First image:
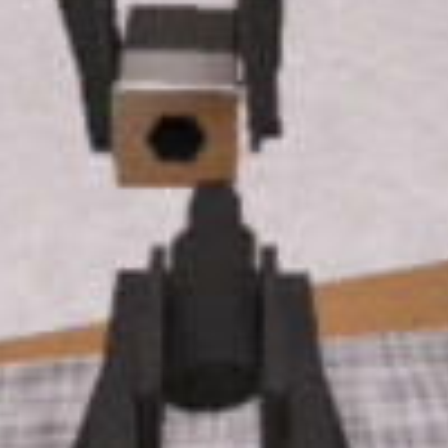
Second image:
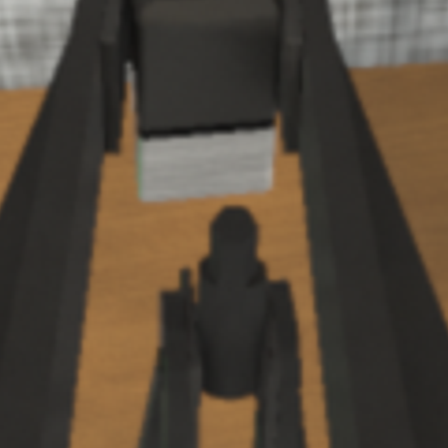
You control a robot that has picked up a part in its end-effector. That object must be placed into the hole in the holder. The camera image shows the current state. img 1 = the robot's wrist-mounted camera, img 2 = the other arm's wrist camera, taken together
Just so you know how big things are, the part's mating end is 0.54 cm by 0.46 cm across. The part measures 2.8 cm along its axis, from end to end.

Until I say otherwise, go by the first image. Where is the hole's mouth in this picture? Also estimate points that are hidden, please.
x=176, y=139

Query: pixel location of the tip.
x=214, y=199

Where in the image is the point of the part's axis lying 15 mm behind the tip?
x=213, y=288

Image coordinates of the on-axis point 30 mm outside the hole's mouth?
x=164, y=306

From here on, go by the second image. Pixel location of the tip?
x=234, y=222

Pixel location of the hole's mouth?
x=199, y=149

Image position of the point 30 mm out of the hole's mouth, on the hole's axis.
x=195, y=333

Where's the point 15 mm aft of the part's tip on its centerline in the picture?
x=230, y=310

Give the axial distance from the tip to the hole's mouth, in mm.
11.9

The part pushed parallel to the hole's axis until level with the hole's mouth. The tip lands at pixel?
x=238, y=144

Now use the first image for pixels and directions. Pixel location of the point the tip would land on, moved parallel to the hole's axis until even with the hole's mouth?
x=215, y=142

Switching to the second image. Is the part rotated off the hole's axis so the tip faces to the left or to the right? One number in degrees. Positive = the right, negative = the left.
0

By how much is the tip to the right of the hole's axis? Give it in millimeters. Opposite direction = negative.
3.9

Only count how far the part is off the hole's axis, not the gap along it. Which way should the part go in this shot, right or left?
It should go left.

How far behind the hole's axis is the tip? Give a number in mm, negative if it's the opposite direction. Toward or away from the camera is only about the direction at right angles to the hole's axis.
0.9

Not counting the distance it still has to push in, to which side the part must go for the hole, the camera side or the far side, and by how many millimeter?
To the camera side, 0.9 mm.
